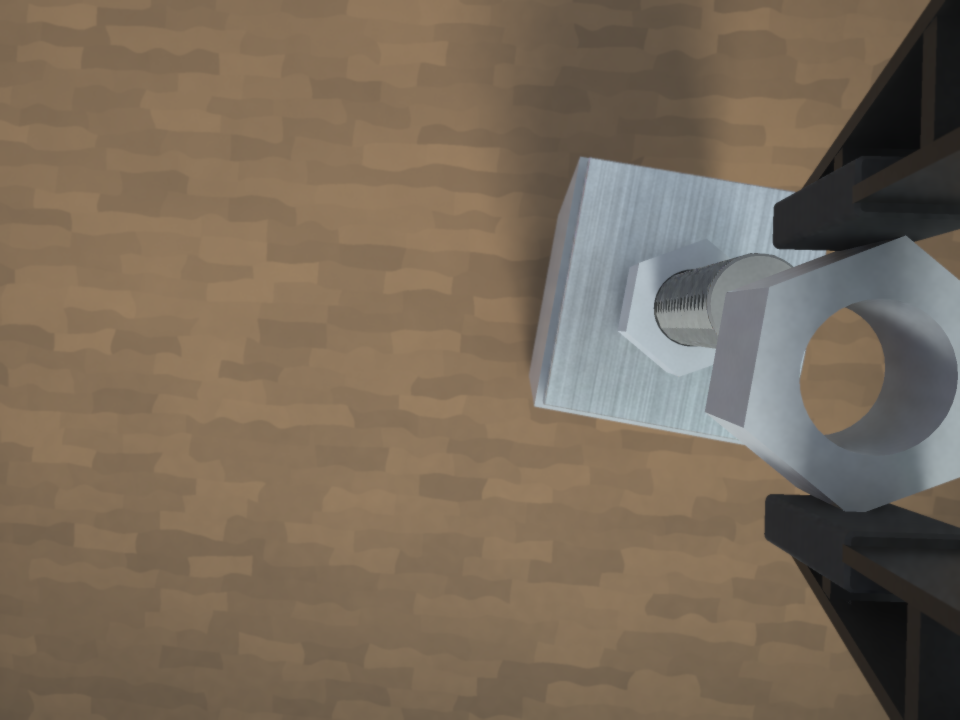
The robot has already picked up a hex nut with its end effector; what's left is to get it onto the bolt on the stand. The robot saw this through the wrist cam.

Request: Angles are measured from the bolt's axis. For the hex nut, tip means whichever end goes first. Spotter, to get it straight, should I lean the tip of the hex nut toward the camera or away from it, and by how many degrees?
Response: Away from the camera, 3°
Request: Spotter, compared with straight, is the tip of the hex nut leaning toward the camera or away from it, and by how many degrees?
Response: Toward the camera, 3°
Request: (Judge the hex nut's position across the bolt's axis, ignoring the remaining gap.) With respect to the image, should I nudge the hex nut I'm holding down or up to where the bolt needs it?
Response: up
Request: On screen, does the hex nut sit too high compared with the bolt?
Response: No
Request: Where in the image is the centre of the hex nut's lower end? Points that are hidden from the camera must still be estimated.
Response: [818, 369]
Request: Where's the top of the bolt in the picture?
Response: [758, 303]
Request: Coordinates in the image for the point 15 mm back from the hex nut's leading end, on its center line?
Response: [870, 376]
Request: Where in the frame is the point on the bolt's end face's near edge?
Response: [710, 301]
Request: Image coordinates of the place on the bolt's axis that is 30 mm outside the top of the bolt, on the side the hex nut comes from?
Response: [825, 298]
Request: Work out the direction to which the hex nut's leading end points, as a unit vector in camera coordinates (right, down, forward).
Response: [0.01, -0.05, 1.00]
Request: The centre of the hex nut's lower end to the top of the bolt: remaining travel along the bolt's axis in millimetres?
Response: 28.3 mm
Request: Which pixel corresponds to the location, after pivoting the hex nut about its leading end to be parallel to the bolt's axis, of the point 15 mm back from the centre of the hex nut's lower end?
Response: [865, 376]
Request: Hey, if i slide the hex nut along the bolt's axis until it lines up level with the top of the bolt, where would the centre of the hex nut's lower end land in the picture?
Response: [757, 359]
